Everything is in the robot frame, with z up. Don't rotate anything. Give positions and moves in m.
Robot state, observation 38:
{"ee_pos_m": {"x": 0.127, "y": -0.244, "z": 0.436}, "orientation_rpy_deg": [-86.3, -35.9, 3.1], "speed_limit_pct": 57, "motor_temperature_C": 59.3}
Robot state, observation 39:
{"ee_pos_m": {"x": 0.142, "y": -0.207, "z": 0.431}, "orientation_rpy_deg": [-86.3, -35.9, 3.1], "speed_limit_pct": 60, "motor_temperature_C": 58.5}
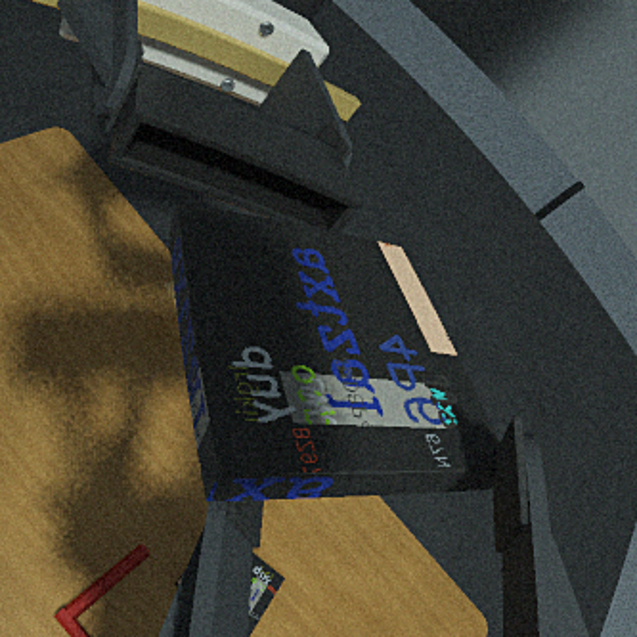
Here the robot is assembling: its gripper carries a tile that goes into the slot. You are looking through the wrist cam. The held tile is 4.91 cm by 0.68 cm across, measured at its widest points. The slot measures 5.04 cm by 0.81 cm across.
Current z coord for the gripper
0.431 m
